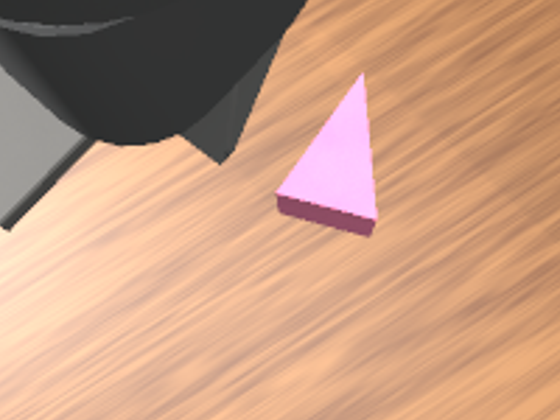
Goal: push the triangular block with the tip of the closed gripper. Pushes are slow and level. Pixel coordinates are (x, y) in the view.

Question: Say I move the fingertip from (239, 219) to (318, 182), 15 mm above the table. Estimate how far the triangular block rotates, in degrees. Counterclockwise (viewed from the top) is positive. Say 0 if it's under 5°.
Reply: 0
